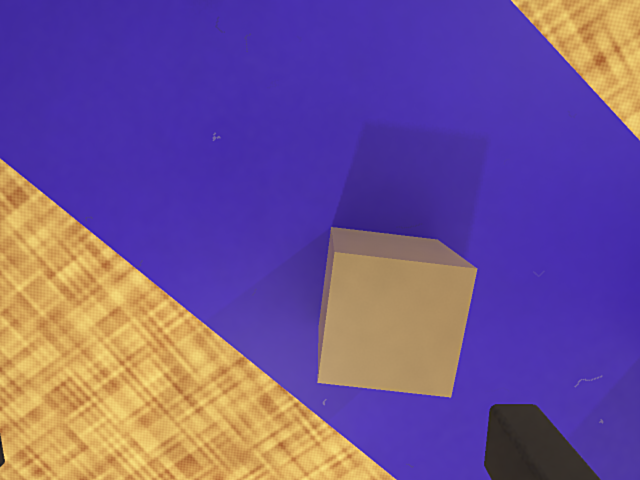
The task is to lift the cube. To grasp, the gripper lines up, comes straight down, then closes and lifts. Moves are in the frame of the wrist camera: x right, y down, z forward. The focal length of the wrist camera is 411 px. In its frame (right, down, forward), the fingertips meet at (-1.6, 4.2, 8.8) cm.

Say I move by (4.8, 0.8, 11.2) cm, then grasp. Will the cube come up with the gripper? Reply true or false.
true

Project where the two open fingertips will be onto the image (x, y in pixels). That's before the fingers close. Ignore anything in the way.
(277, 342) and (491, 344)

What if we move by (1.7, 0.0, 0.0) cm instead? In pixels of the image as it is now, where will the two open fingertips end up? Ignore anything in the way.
(78, 433) and (565, 437)

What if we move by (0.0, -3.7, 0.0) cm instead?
(0, 260) and (486, 263)
